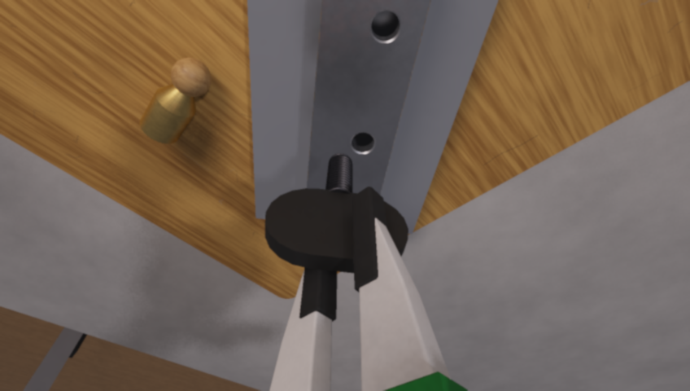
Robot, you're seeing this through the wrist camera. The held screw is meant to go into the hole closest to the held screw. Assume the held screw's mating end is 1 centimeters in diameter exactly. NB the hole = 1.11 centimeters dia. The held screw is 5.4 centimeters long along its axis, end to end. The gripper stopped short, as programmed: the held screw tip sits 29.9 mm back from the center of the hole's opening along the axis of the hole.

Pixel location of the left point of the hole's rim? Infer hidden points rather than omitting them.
(351, 143)
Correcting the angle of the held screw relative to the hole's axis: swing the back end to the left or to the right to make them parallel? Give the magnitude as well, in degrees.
Right, 1°
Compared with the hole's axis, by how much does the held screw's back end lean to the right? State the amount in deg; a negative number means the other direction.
-1
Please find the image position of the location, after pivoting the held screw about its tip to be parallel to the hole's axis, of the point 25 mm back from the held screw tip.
(339, 204)
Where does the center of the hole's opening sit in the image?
(362, 143)
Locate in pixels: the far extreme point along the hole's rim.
(362, 153)
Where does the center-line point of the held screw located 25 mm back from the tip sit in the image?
(338, 200)
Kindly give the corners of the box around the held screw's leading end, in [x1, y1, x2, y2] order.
[328, 152, 352, 173]
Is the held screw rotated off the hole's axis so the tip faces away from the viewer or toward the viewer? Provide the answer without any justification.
Away
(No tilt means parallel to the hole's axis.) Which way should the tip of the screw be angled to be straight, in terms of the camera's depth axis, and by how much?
Toward the camera, 4°
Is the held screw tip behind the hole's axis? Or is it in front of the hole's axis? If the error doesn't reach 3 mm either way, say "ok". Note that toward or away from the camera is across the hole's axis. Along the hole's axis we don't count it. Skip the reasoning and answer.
In front
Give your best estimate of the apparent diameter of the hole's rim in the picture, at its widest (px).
23 px
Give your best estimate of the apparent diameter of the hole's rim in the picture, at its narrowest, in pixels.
20 px
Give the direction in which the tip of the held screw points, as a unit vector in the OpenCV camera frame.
[0.02, -0.59, 0.81]
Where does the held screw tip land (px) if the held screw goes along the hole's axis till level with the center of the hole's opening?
(341, 126)
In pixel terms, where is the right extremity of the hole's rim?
(374, 143)
